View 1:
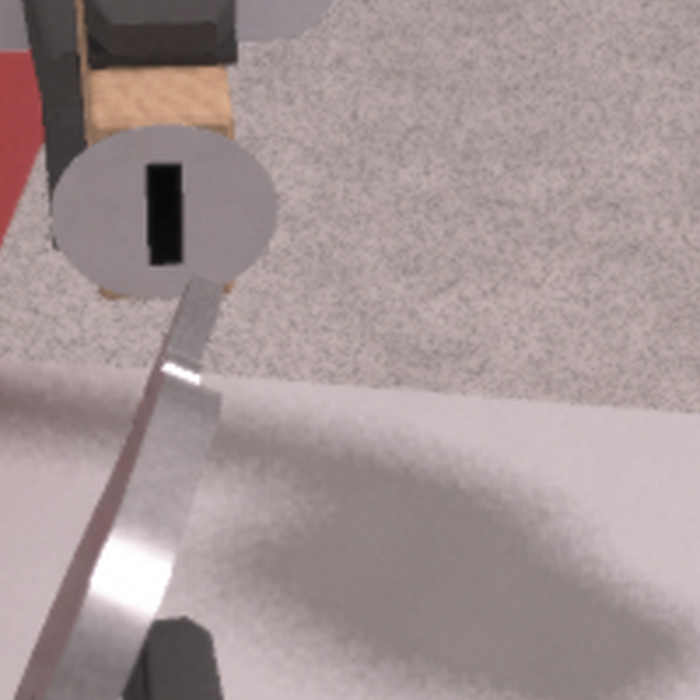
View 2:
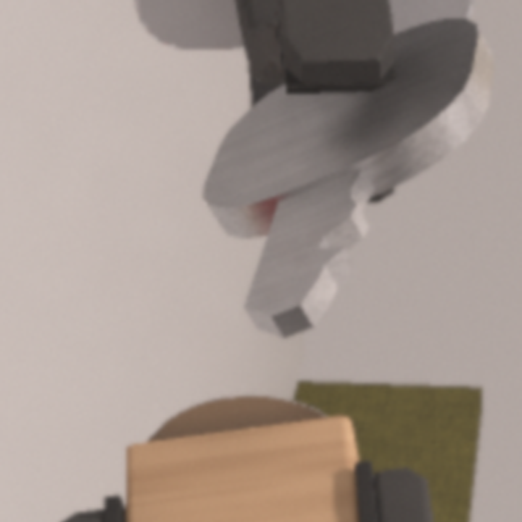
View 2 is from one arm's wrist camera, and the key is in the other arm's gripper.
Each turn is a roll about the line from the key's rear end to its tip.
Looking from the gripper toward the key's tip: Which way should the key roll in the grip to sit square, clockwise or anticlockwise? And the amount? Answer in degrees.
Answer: 28.7° anticlockwise
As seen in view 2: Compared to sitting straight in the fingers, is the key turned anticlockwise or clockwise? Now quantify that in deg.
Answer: 28.7° anticlockwise
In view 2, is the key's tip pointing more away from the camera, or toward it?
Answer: Toward
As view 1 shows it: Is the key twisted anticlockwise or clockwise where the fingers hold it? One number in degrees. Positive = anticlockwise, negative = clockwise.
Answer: -28.7
